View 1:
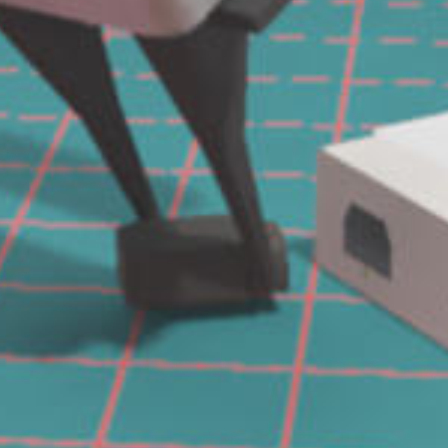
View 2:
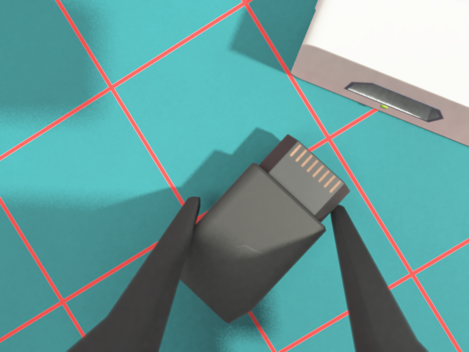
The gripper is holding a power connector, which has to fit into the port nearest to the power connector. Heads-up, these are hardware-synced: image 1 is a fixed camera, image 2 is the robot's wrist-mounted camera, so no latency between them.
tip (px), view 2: [318, 162]
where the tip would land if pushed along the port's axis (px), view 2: [349, 86]
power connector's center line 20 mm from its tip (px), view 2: [264, 220]
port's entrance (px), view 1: [367, 238]
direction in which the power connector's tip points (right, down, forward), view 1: [0.98, -0.09, 0.16]
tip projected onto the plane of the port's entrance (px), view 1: [344, 238]
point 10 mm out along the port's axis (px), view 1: [336, 246]

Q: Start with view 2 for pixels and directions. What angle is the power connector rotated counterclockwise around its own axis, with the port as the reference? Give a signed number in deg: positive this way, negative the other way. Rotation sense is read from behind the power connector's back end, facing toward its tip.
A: 1.9
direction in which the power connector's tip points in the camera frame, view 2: [0.68, -0.74, -0.04]

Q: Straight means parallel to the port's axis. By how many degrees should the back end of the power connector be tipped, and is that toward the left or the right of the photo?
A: 20.2°, toward the right.

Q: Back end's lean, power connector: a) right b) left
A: b
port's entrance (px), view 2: [395, 101]

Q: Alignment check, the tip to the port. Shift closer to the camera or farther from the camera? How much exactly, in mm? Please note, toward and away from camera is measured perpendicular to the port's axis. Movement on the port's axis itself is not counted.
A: 1.8 mm closer
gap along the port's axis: 20.2 mm
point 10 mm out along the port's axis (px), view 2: [379, 139]
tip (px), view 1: [281, 253]
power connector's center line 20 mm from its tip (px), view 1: [208, 259]
